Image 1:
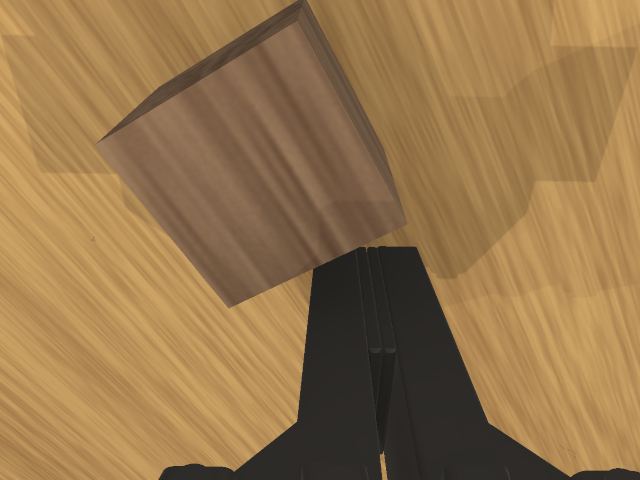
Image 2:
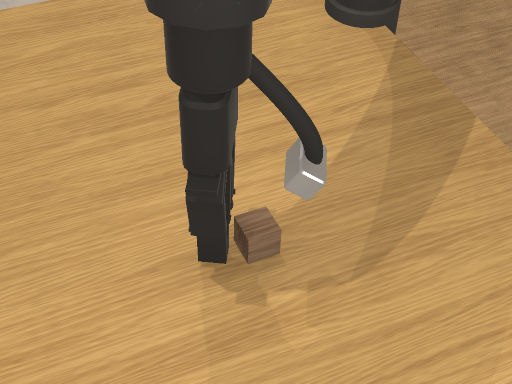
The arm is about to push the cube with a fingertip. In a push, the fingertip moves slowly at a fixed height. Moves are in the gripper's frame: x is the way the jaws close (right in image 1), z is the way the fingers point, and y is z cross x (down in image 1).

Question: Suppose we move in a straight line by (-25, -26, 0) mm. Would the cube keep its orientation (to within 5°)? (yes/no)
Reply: no

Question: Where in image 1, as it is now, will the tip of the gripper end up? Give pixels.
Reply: (230, 173)

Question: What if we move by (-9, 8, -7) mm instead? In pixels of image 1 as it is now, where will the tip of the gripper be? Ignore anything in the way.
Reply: (319, 350)

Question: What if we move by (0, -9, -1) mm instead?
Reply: (363, 258)

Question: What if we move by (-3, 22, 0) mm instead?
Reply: (345, 372)

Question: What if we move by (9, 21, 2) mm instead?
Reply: (395, 366)
